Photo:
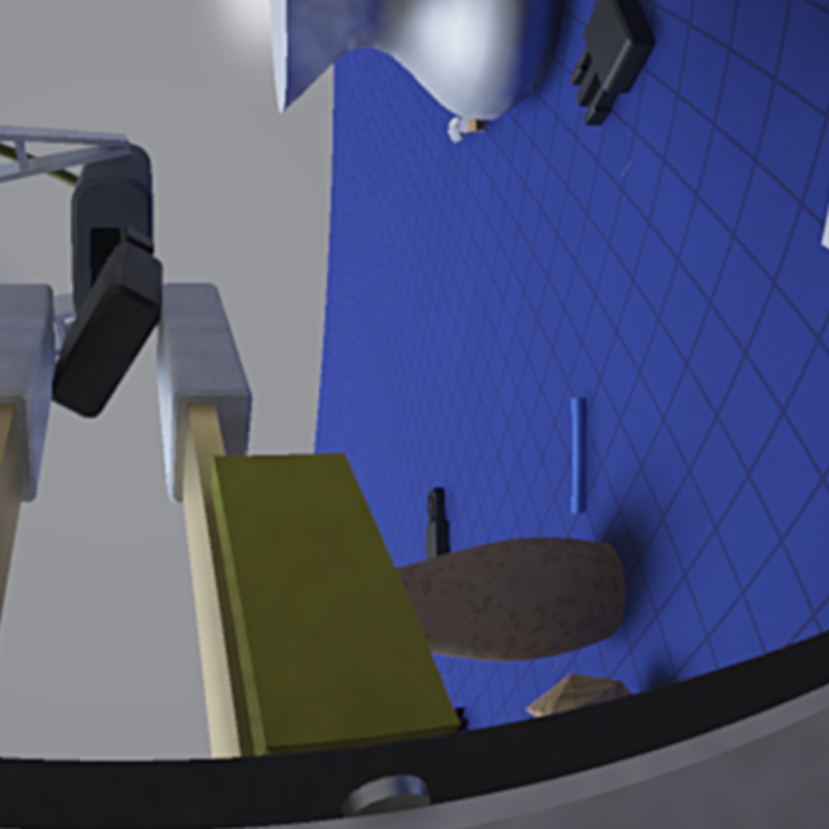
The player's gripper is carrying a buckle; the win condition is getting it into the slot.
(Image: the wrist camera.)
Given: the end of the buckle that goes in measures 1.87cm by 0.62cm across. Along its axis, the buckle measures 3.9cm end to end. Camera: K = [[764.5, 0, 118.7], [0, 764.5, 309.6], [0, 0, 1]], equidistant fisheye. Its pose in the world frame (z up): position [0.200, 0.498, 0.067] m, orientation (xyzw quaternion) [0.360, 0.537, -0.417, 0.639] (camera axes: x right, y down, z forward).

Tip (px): x=119, y=268
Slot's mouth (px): x=105, y=270
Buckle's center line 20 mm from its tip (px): x=112, y=307
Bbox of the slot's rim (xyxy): [89, 227, 121, 311]
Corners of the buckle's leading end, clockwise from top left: x=126, y=225, x=154, y=240, x=113, y=310, x=86, y=295
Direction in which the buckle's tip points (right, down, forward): [0.07, -0.39, 0.92]
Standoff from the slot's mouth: 13.7 mm
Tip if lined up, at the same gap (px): x=102, y=293
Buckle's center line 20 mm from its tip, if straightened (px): x=116, y=307

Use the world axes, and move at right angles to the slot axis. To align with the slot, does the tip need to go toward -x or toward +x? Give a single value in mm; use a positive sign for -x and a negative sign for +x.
-5.0

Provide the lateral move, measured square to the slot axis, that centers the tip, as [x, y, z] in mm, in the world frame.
[5.0, 0.4, 3.8]

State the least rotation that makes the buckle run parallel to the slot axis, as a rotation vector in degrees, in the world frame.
[-2, 0, 0]

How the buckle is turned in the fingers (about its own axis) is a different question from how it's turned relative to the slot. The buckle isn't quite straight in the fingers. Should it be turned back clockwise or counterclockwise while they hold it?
It should be turned back counterclockwise, 29 degrees.

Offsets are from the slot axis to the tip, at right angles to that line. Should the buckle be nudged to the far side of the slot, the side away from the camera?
Yes

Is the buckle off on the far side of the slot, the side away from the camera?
No

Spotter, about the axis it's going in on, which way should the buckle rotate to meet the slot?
Counterclockwise

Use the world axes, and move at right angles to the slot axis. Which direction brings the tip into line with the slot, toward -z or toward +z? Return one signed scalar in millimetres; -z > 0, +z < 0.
-3.8
